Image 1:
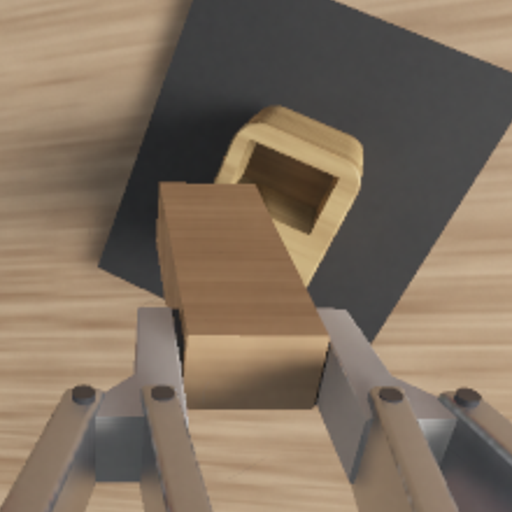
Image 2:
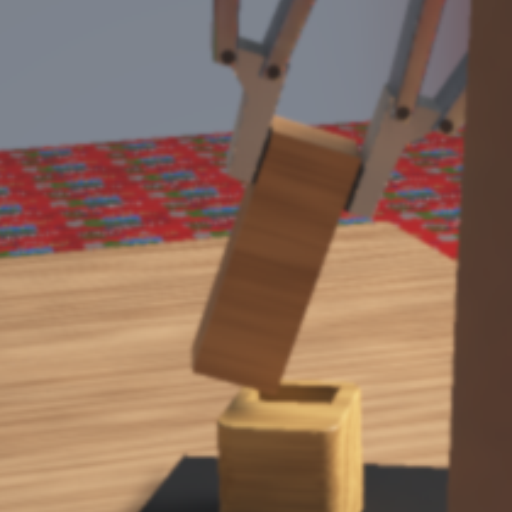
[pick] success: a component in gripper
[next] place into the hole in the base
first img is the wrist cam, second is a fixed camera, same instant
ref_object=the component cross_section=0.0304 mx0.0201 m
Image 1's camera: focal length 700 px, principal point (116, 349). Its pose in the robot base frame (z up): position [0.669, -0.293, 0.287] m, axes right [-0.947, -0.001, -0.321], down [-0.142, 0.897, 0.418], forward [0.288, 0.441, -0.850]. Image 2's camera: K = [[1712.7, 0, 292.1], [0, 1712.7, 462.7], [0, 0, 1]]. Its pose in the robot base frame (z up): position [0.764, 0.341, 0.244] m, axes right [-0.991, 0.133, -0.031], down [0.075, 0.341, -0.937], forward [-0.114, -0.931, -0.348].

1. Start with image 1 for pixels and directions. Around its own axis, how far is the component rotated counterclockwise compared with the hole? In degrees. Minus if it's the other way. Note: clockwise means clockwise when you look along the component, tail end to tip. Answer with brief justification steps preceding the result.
Across its tip, its midline runs from (158, 212) to (250, 213)
Matched to the hole, that would run from (160, 199) to (246, 226)
So it's rolled about 17° counterclockwise
Answer: 17
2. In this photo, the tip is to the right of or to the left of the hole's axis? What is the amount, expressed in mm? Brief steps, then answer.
Tip at (204, 213), hole at (280, 188)
Gap along the axis ≈ 11.8 mm
Pushed straight in, it lands at (211, 204)
Its miss has a component of 66.7 px left
Scale that way ≈ 3.01 px/mm
Offset = 66.7 / 3.01 = 22.2 mm
Answer: 22.2 mm left
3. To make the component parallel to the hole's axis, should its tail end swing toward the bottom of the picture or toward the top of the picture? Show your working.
Tip at (204, 213)
50 mm back along its center line: (227, 287)
If it were straight, that would be at (164, 260)
The difference has a component of 24.5 px toward the bottom of the picture
At about 3.55 px/mm, that's 24.5 / 3.55 = 6.9 mm
Its tail end leans asin(6.9 / 50) = 8° that way, so its tip points toward the top of the picture
Answer: up
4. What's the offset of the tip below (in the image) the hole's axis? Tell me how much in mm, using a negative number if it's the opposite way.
7.3
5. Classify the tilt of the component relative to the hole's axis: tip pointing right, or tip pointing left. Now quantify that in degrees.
19° left
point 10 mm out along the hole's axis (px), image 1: (276, 195)
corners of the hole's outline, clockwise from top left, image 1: (250, 138), (339, 178), (309, 235), (224, 197)
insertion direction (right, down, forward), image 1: [0.32, -0.42, 0.85]
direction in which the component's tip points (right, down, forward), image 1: [-0.02, -0.56, 0.83]
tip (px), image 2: (233, 372)
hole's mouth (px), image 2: (293, 393)
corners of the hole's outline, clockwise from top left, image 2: (258, 383), (341, 386), (330, 404), (245, 400)
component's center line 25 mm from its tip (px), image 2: (255, 308)
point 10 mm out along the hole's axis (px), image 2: (293, 366)
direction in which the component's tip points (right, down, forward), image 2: [-0.32, 0.85, 0.41]
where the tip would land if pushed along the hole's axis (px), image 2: (234, 404)
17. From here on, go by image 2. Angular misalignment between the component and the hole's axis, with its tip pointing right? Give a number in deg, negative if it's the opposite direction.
-20
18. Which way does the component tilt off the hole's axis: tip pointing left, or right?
left
